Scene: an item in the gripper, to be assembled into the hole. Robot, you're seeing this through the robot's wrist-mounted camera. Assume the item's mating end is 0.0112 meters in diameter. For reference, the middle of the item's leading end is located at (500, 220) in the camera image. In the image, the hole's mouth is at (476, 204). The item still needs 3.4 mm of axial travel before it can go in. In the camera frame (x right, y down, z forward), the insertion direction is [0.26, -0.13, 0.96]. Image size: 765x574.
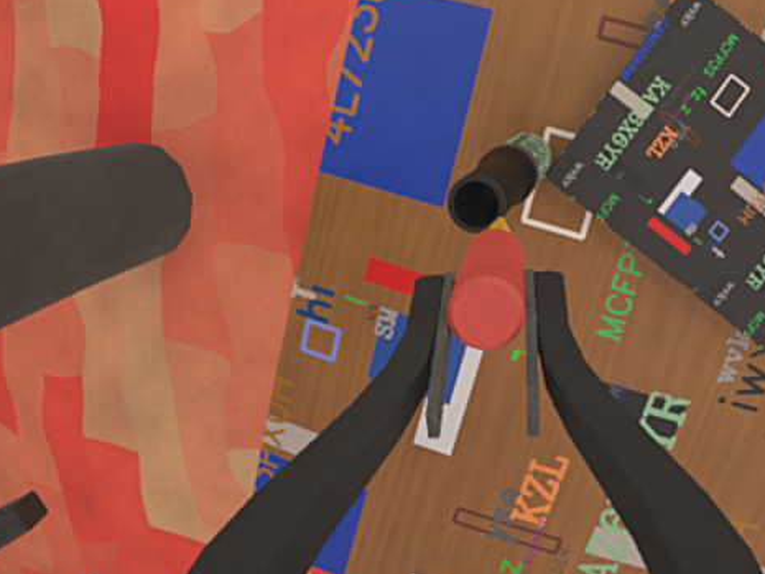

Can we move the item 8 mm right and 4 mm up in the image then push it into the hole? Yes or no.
No. That move goes the wrong way. Tilt the item's rear end 6° left, pivoting on its tip. Shift the item 8 mm left and 4 mm up in the image. Then slide it straight in.
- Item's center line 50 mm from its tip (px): (496, 251)
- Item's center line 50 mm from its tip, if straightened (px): (472, 257)
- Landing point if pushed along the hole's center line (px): (502, 218)
